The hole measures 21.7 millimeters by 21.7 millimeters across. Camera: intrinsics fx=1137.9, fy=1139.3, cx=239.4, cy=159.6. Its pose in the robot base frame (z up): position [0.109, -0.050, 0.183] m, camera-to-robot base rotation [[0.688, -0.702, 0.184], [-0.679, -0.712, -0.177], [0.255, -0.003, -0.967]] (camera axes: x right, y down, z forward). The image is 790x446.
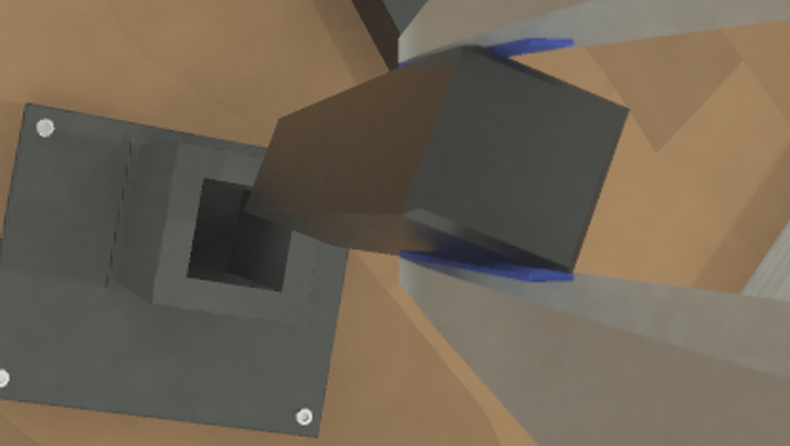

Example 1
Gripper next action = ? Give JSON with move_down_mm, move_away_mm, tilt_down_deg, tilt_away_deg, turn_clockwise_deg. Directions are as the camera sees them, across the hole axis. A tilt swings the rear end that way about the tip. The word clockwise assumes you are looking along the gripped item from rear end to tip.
{"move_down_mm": 12.6, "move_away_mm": -4.5, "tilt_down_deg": 1, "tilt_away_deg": 7, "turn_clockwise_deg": -11}
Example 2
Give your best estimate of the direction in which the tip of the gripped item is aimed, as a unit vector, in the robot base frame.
[0.05, -0.10, -0.99]
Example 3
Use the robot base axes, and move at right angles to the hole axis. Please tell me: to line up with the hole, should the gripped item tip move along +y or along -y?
-y
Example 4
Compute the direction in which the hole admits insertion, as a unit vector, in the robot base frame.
[0.00, 0.00, -1.00]
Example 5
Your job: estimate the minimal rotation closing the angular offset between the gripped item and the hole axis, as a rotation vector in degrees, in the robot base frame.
[6, 3, 0]
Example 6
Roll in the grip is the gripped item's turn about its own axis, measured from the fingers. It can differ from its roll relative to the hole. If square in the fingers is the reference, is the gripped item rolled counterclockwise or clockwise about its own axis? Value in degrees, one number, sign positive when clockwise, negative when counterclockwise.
+21
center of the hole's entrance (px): (243, 235)
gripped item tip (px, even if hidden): (305, 182)
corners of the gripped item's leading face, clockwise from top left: (281, 126), (359, 158), (330, 238), (250, 207)
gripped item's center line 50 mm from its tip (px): (372, 175)
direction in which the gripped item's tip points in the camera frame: [-0.15, 0.04, 0.99]
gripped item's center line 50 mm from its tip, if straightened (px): (406, 187)
